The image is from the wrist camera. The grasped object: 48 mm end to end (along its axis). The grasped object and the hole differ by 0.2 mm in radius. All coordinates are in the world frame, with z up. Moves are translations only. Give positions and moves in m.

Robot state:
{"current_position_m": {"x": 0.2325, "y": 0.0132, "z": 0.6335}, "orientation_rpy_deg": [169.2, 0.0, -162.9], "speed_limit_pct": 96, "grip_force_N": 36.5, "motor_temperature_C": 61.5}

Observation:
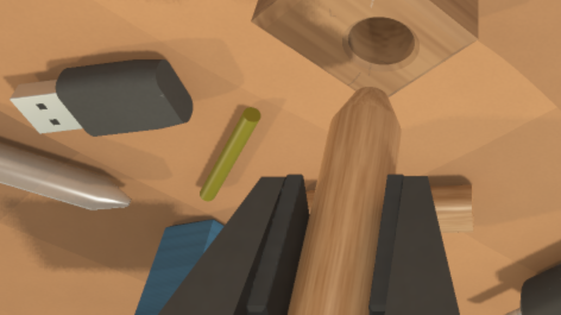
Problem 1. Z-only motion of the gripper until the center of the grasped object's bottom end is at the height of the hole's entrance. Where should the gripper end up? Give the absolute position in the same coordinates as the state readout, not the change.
{"x": 0.2325, "y": 0.0132, "z": 0.6232}
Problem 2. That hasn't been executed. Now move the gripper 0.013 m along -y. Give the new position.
{"x": 0.2325, "y": 0.0002, "z": 0.6335}
